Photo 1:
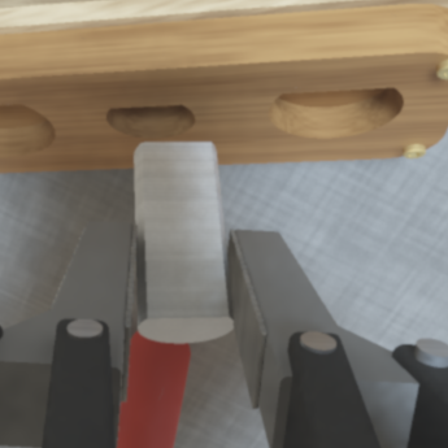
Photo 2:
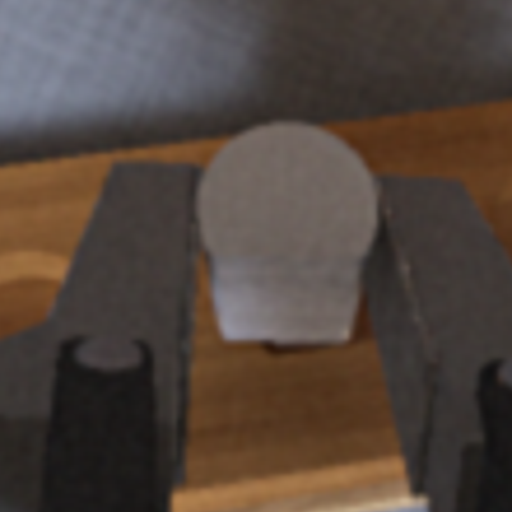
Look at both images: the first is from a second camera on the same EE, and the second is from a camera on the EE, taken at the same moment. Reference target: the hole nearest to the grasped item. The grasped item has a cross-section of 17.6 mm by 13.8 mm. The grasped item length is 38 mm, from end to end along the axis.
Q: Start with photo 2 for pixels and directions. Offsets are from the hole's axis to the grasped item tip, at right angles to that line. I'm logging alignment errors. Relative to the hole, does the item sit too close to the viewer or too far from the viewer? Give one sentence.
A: It sits too close to the viewer.
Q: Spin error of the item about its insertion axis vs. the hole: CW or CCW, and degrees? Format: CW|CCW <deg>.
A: CW 12
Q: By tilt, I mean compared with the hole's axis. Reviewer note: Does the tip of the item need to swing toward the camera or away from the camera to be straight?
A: The tip needs to swing 11° toward the camera.
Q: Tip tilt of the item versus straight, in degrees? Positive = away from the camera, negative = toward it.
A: +11°
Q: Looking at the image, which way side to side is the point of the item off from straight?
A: Right
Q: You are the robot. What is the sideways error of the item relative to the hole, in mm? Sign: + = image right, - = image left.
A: -4.6 mm
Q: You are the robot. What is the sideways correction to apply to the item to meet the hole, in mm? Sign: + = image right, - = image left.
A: +4.6 mm
